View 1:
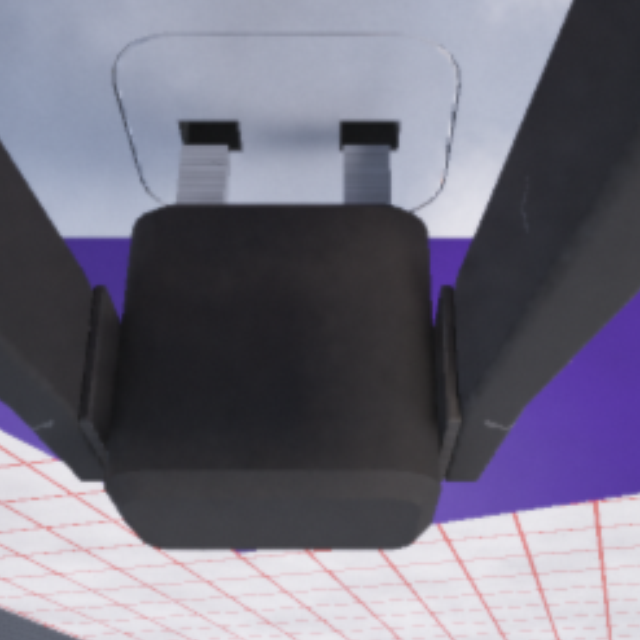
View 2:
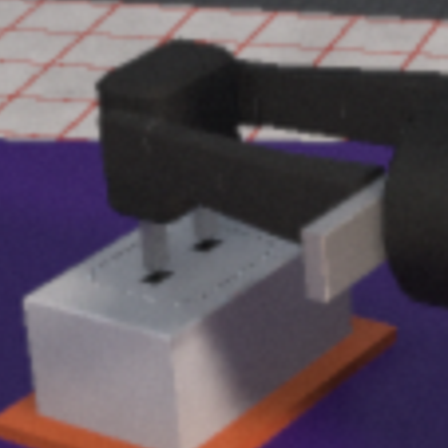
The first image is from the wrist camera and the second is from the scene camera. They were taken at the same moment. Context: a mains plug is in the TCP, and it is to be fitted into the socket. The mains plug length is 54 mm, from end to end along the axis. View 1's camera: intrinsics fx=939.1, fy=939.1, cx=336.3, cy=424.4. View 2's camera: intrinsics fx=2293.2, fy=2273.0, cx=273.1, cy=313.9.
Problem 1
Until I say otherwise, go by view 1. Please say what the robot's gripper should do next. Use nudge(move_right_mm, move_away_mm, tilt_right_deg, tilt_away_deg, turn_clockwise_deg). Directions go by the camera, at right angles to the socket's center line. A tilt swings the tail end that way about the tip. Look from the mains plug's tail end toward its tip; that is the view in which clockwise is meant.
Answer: nudge(0.5, -0.1, 0, 0, 0)
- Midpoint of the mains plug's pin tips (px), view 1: [286, 152]
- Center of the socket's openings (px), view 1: [290, 136]
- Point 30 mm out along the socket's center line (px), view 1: [285, 322]
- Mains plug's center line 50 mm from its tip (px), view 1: [276, 492]
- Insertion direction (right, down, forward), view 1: [0.00, -0.91, 0.42]
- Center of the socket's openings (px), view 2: [182, 260]
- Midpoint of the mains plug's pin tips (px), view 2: [182, 250]
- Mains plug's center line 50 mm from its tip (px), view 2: [166, 76]
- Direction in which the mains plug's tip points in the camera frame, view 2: [0.06, 0.89, 0.46]
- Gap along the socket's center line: 2.7 mm
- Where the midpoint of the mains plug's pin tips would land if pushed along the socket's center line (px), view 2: [183, 260]
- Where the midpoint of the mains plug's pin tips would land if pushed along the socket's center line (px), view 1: [286, 136]
